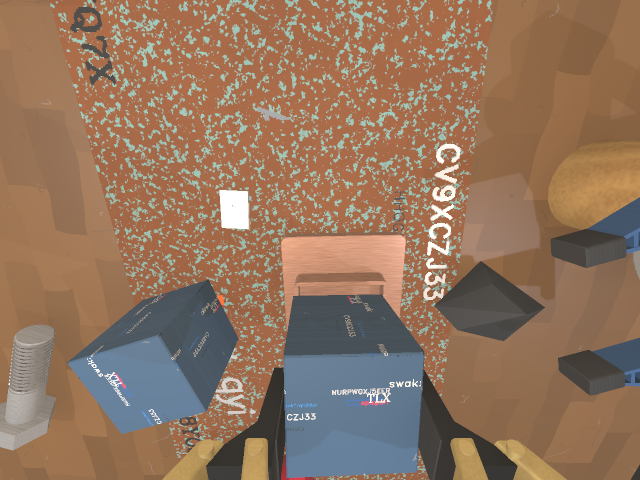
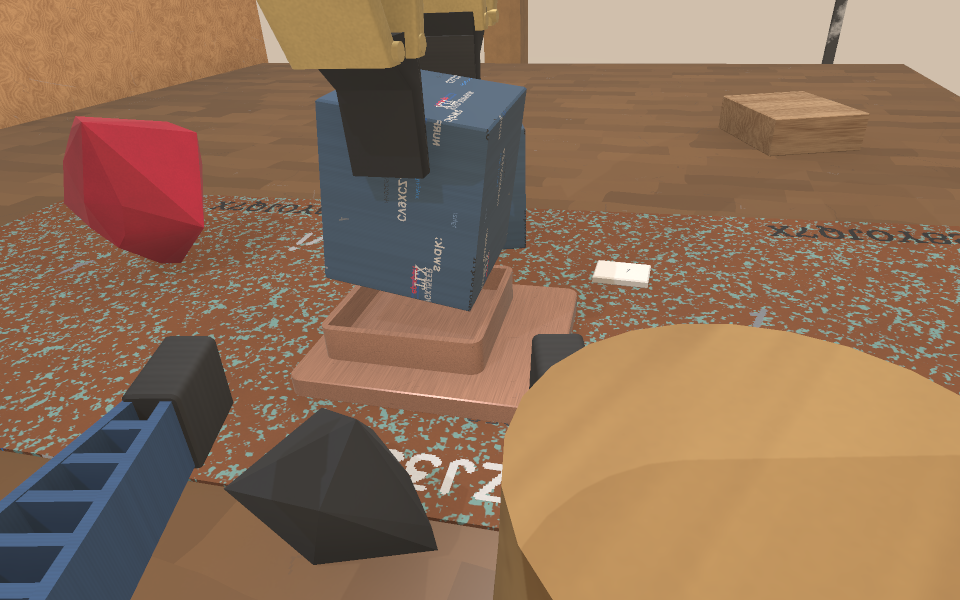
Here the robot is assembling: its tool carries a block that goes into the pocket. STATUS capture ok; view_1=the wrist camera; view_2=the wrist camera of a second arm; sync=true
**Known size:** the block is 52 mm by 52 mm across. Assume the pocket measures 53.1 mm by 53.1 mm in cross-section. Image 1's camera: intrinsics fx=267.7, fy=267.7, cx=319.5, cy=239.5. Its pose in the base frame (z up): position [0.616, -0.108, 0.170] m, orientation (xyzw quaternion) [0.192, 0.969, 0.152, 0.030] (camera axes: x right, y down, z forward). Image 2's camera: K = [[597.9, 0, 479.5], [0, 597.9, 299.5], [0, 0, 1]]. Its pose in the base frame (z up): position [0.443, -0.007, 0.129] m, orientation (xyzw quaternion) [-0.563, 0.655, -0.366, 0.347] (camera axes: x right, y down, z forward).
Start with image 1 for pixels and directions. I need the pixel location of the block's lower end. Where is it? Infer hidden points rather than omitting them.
(337, 335)
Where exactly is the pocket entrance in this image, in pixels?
(340, 322)
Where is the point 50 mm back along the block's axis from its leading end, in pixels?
(349, 396)
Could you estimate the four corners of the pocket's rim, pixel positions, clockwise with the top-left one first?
(298, 286), (383, 284), (379, 355), (301, 356)
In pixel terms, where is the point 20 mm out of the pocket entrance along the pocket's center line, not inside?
(343, 343)
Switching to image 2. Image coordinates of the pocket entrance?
(423, 294)
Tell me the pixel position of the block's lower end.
(422, 259)
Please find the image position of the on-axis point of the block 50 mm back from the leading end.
(428, 127)
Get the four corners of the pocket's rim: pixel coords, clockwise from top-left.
(384, 259), (506, 268), (473, 339), (327, 324)
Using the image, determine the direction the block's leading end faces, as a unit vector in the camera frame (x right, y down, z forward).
[-0.09, 0.83, 0.56]
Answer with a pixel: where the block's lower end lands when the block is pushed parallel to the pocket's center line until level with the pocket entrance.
(425, 290)
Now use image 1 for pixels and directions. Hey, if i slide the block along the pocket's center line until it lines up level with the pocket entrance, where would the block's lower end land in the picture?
(335, 322)
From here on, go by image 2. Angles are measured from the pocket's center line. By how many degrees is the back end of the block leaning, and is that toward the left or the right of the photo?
7.2°, toward the right.
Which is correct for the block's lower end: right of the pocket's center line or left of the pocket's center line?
Right
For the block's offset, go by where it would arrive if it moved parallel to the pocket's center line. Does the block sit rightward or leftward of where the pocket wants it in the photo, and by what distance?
Rightward, 1.0 mm
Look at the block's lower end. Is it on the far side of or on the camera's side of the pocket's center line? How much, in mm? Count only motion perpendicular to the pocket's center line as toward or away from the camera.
Far side, 3.0 mm
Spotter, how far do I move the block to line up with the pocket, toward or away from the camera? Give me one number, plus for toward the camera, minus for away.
+3.0 mm
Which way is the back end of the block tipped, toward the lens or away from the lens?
Toward the lens
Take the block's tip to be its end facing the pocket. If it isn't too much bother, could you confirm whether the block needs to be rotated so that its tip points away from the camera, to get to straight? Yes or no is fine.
No
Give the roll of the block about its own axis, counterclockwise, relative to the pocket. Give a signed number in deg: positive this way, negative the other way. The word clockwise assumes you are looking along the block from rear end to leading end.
-1.2
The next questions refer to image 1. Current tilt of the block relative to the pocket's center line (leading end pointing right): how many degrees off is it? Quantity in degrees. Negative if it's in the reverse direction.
-3.2
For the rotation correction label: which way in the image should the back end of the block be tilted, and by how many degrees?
Left, 3.2°
